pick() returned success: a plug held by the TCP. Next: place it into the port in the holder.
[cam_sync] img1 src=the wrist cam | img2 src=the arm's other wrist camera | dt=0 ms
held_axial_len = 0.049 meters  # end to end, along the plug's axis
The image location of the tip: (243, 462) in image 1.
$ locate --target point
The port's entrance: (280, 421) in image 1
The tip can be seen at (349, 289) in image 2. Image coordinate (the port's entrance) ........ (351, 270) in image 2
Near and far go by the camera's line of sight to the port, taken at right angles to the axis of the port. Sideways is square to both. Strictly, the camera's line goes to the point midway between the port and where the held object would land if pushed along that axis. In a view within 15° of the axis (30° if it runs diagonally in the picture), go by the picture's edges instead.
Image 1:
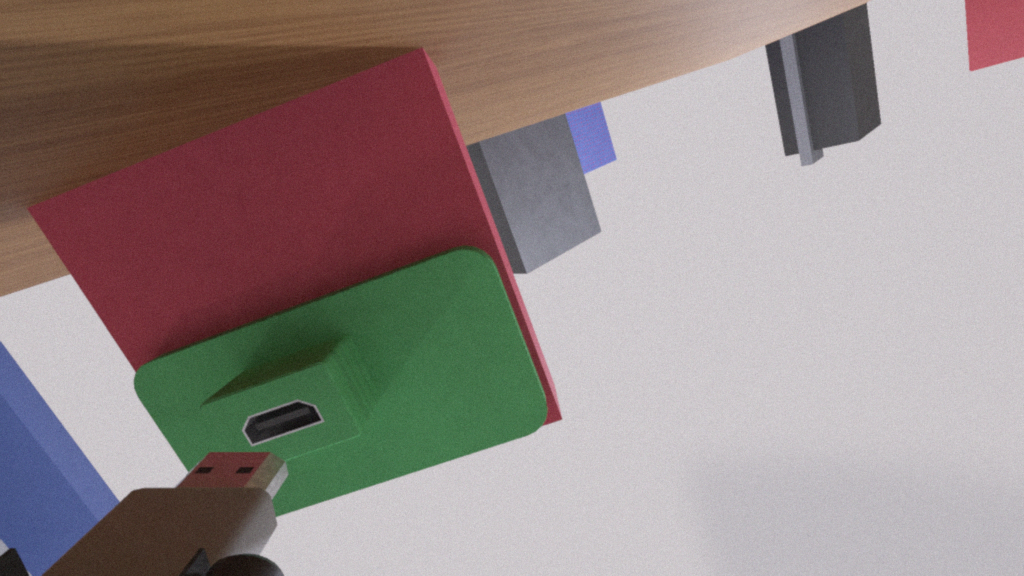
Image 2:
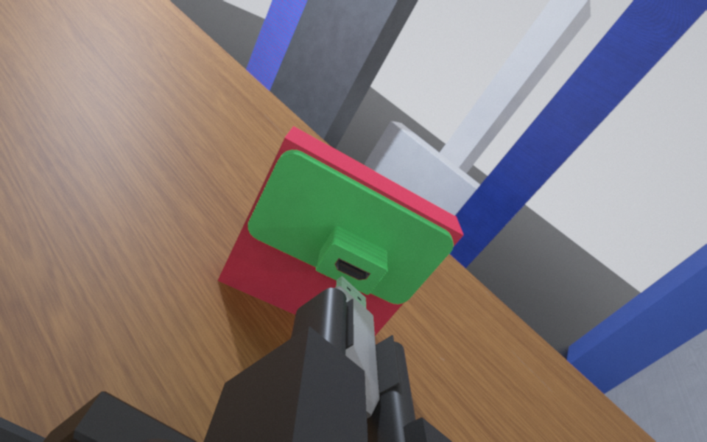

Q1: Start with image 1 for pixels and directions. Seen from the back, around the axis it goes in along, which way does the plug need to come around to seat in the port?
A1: Counterclockwise
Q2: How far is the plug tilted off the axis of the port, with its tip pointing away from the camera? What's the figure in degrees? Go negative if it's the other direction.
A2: -3
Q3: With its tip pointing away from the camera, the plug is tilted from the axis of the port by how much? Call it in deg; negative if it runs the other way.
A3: -3
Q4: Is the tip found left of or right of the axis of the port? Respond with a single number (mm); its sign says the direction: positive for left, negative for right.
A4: 0.0
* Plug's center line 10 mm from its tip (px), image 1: (202, 512)
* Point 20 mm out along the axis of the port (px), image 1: (211, 498)
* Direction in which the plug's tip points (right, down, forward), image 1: [0.00, -0.33, 0.94]
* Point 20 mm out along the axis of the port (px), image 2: (348, 304)
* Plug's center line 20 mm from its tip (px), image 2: (349, 327)
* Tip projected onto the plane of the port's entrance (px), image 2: (351, 270)
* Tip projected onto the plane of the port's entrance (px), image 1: (280, 420)
